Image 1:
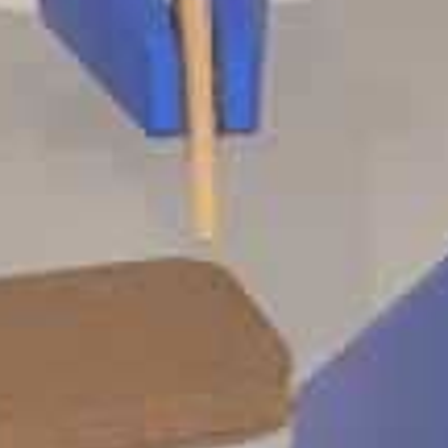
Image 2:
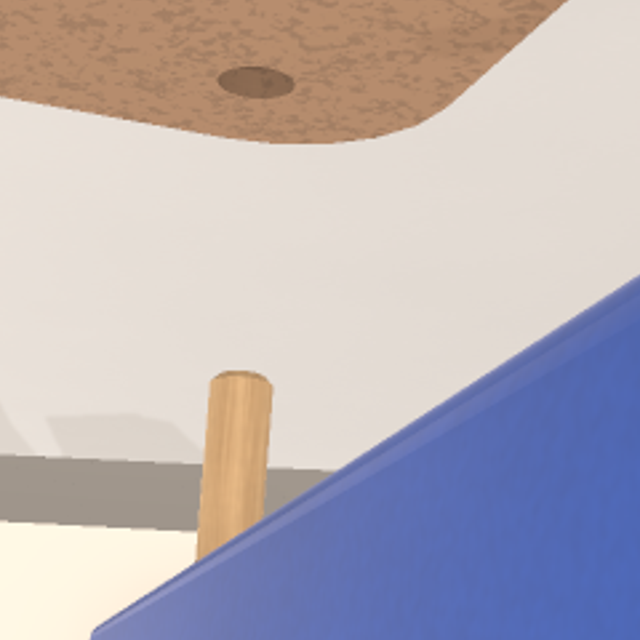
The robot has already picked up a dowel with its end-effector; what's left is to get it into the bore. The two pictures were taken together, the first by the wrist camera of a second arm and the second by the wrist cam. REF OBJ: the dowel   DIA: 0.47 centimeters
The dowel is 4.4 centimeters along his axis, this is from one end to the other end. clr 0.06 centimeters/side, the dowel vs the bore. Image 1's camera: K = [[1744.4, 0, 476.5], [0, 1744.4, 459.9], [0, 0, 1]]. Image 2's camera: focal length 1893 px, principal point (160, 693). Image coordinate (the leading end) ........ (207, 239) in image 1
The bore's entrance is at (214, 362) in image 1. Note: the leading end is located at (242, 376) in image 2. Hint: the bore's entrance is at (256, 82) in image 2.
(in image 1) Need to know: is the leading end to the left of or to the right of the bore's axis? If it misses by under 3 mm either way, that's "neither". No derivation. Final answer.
neither

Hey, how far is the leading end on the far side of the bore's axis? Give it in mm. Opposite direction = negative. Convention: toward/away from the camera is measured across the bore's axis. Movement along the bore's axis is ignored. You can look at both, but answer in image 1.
1.8

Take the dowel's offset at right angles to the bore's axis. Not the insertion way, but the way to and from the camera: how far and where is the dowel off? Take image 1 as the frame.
1.8 mm too far from the camera
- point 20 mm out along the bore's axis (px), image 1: (209, 260)
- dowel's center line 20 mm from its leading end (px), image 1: (201, 130)
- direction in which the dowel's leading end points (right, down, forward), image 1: [-0.02, 0.88, 0.47]
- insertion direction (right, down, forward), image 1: [-0.02, 0.88, 0.47]
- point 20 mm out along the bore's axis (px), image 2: (235, 339)
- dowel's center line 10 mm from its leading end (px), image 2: (231, 508)
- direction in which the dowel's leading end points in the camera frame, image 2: [0.08, -0.99, 0.08]
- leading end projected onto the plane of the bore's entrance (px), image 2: (266, 74)
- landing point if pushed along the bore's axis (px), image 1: (213, 358)

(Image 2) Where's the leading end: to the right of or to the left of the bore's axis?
right
